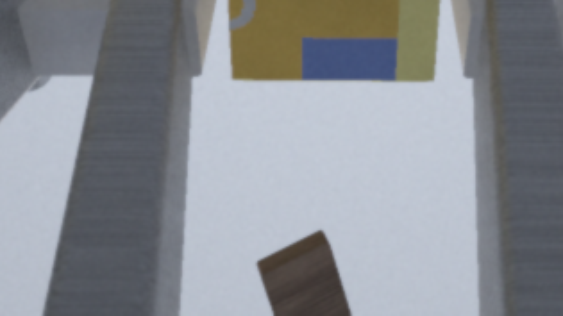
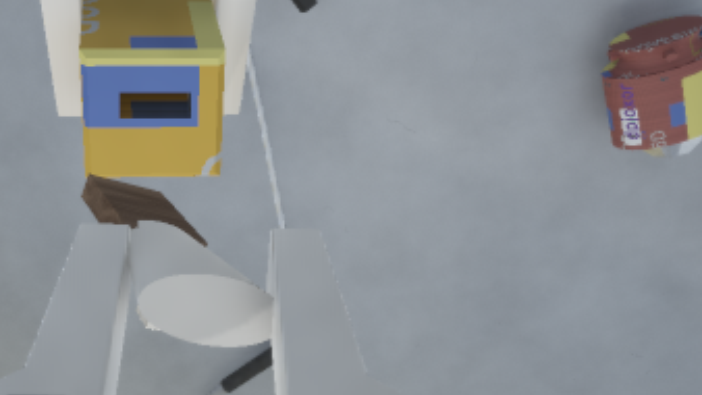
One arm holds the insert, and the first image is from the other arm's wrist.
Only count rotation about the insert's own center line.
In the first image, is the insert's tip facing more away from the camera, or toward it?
Toward

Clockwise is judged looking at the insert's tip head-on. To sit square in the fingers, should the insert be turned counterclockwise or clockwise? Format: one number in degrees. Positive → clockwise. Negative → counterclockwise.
19

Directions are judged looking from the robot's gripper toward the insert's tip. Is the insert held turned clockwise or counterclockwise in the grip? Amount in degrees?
19° clockwise

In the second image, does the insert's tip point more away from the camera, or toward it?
Away
